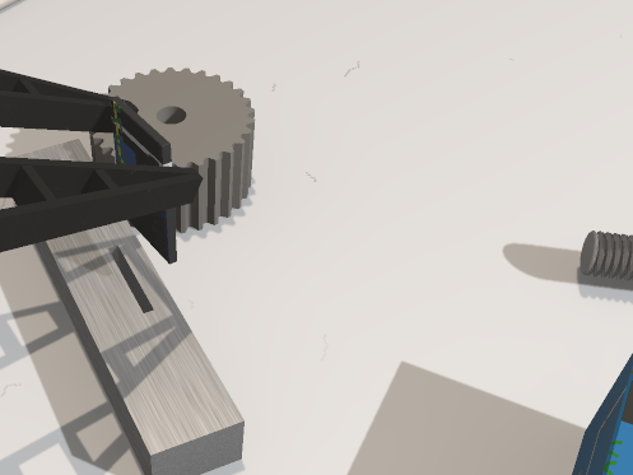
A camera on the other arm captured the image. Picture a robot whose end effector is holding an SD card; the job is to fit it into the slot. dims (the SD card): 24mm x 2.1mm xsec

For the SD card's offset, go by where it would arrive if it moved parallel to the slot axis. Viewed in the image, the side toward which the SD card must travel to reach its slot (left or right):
Left
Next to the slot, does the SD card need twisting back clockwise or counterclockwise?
clockwise
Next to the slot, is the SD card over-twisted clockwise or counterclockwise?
counterclockwise
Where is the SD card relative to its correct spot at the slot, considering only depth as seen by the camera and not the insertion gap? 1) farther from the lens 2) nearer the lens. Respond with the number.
1
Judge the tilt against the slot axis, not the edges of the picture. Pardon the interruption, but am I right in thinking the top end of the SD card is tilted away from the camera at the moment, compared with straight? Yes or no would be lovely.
Yes
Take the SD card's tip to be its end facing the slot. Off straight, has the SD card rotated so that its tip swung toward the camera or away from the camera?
Toward the camera
